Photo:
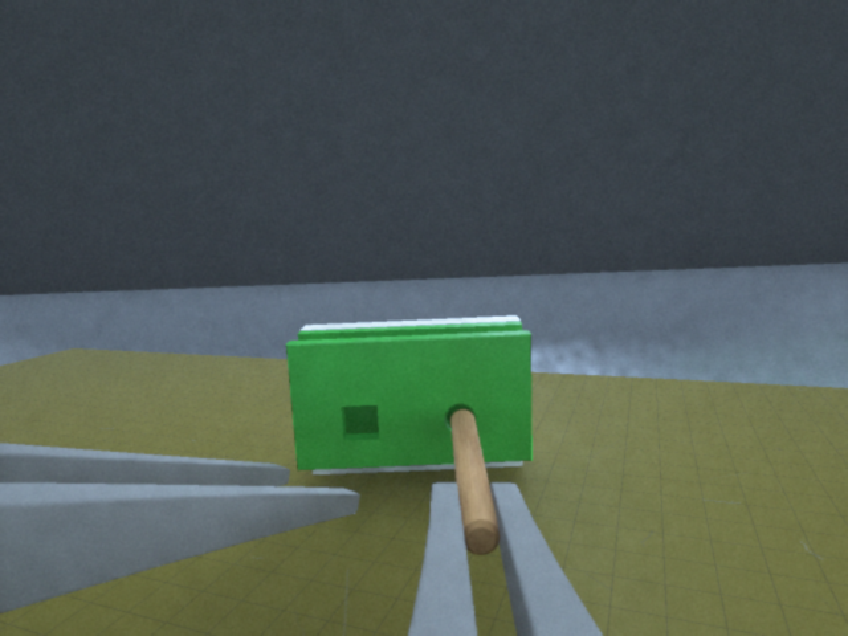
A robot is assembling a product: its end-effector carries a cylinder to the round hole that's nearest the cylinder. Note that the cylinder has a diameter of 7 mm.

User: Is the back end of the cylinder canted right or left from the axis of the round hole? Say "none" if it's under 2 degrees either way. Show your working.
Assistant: Tip at (462, 420)
50 mm back along its center line: (474, 497)
If it were straight, that would be at (477, 501)
The difference has a component of 2.1 px left
At about 4.76 px/mm, that's 2.1 / 4.76 = 0.4 mm
Its back end leans asin(0.4 / 50) = 0° that way
Final answer: none
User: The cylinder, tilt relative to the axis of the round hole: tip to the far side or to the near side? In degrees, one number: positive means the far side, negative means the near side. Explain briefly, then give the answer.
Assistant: If it were straight, the cylinder would be seen about 20° from end-on
It's seen about 19° from end-on
Its back end leans 20 - 19 = 1° to the near side, so its tip points to the far side
Final answer: 1
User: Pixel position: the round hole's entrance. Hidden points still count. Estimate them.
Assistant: (460, 418)
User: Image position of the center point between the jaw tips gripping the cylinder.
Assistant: (473, 490)
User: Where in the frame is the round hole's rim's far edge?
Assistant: (462, 431)
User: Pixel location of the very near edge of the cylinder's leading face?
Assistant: (461, 412)
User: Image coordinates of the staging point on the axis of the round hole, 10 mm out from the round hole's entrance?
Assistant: (462, 430)
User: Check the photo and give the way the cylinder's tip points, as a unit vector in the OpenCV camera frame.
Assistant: [0.01, -0.17, 0.99]
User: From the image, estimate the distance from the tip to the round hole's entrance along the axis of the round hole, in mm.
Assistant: 1.4 mm
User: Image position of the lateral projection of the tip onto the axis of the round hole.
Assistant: (460, 420)
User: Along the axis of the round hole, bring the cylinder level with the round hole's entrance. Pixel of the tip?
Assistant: (462, 418)
